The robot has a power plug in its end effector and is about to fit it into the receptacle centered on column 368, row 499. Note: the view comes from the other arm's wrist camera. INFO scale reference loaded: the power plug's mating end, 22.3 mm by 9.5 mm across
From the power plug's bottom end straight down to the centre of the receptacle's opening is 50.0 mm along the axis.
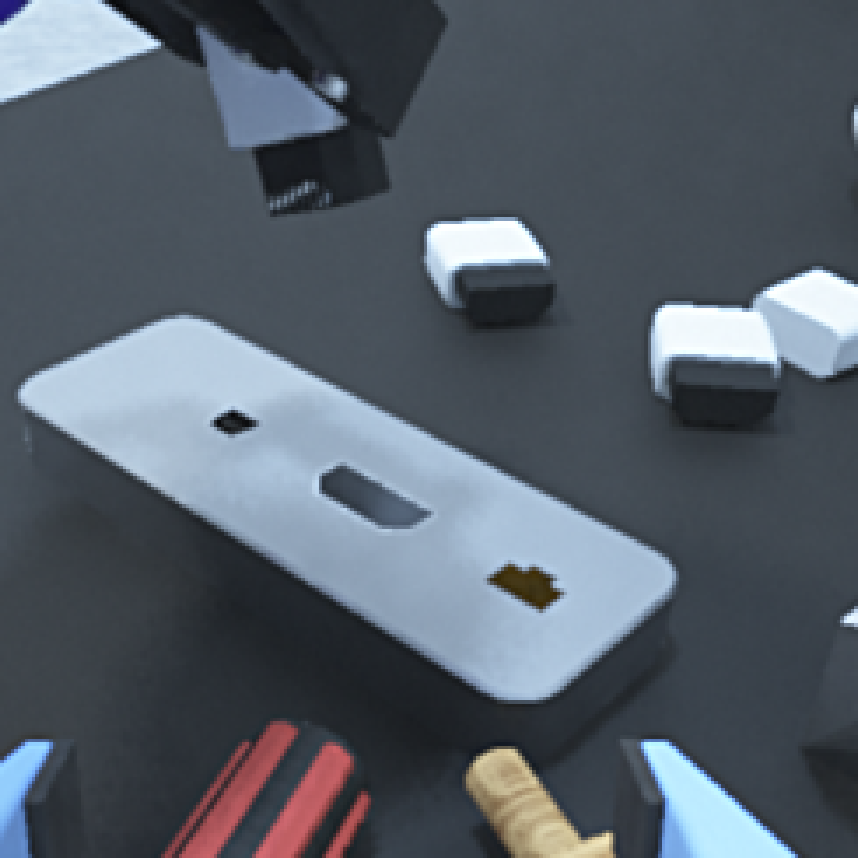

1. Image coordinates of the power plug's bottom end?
[323, 204]

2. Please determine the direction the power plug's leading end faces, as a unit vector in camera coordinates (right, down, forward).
[0.25, 0.86, 0.45]

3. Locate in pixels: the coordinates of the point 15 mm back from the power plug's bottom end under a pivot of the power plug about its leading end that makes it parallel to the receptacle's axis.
[323, 106]

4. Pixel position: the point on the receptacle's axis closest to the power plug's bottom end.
[378, 231]

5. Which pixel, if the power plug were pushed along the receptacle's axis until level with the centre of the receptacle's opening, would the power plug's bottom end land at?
[321, 468]

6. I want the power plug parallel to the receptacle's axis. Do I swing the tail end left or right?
right

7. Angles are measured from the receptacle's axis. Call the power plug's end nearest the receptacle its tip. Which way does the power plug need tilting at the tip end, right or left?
Left

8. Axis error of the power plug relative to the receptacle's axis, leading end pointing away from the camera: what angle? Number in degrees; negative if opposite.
-16

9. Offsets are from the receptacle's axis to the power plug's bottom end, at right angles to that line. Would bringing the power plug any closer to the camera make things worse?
No

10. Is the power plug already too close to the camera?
No
